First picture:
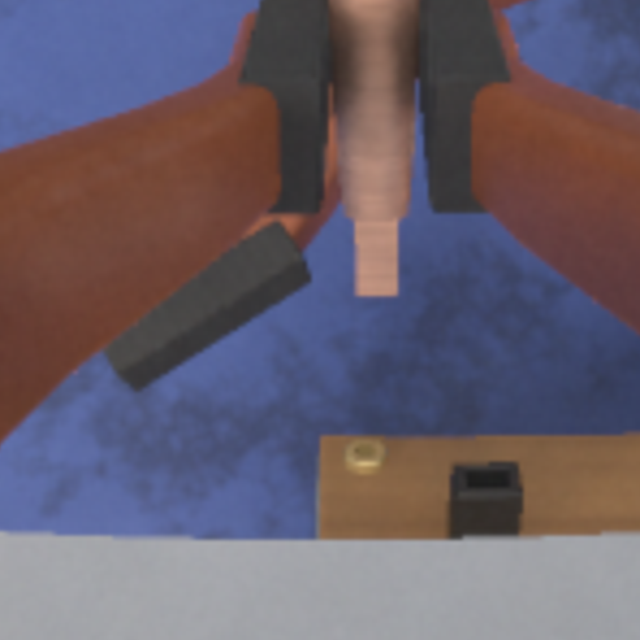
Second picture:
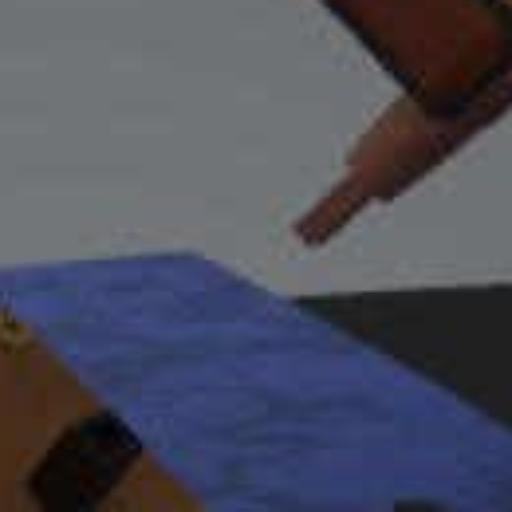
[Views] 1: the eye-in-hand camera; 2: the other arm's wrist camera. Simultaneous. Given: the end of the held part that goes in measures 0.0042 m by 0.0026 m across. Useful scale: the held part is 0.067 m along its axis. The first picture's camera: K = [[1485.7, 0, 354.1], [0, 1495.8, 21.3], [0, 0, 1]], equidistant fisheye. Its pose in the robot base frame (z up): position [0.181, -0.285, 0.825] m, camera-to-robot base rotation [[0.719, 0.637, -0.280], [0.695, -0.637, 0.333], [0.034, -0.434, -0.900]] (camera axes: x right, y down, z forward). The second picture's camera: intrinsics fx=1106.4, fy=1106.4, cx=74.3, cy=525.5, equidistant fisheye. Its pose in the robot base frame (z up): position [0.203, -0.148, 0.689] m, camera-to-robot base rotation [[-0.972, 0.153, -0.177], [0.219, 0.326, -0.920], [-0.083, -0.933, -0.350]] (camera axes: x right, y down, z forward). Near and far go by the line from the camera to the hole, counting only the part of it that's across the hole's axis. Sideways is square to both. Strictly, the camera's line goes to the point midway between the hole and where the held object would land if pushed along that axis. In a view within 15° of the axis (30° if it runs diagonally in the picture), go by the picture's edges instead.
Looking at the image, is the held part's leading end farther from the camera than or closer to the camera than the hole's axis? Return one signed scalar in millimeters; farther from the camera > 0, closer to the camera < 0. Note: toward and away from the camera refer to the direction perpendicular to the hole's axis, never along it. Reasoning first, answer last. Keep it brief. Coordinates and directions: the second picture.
The second picture: leading end at [307, 236], hole at [109, 434]
The first picture: leading end at [376, 289], hole at [487, 477]
Let g be the gap along the axis, d the offset away from the second picture's camera, and s the offset to the right in the second picture
s ≈ 3.2 mm
In the second picture it looks 28.0 mm out along the axis: 0.83 g + 0.55 d - 0.01 s = 28.0
In the first picture it looks -13.2 mm across the axis (right is positive): -0.92 d - 0.38 s = -13.2
Solving: g = 25.1 mm, d = 13.0 mm
=> 13.0
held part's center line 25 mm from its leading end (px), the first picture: [374, 55]
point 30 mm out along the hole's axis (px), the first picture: [509, 249]
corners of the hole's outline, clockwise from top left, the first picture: [465, 468], [507, 468], [510, 486], [467, 486]
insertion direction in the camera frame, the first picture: [-0.03, 0.92, 0.38]
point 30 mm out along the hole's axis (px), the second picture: [283, 211]
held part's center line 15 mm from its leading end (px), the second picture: [413, 137]
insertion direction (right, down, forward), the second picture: [-0.49, 0.61, 0.62]
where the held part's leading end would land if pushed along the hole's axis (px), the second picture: [173, 402]
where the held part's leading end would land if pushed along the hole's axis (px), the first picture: [368, 476]
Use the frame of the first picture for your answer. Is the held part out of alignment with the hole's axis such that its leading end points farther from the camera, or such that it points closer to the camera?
closer
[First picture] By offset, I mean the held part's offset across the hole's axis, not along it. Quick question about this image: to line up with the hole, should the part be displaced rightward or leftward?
It should be displaced rightward.
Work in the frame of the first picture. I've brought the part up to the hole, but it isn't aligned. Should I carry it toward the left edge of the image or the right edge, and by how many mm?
The right edge, 13.3 mm
